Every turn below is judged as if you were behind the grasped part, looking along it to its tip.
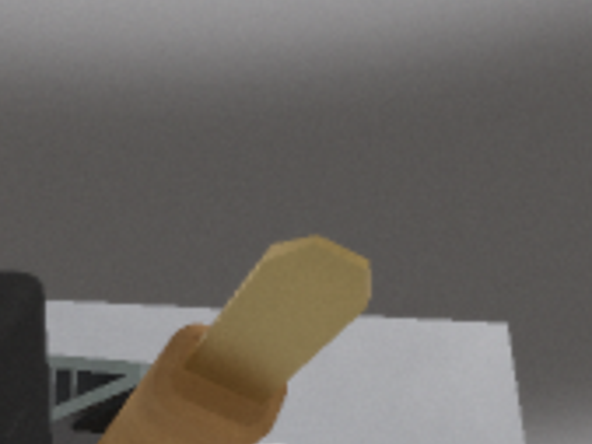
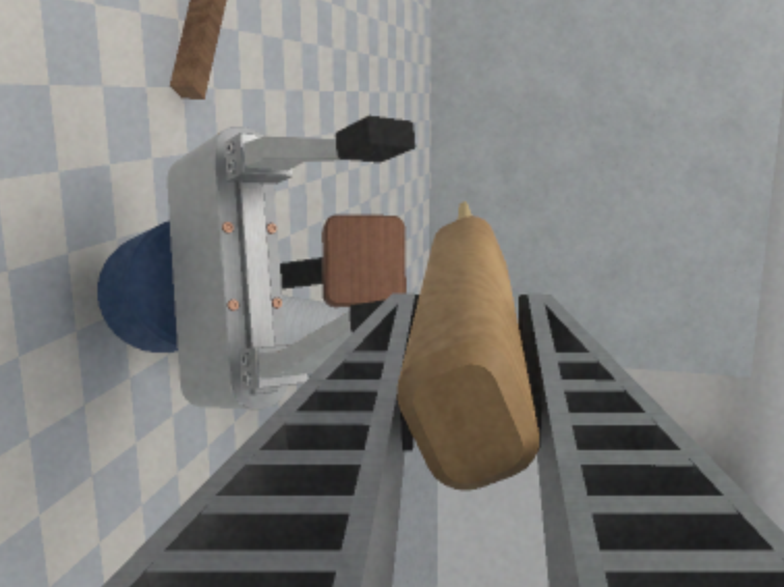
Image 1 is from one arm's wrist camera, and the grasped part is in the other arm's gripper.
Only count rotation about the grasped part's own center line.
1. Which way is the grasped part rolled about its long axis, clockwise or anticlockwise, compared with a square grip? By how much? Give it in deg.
23° anticlockwise
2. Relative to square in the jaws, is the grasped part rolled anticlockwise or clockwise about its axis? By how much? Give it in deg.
23° anticlockwise
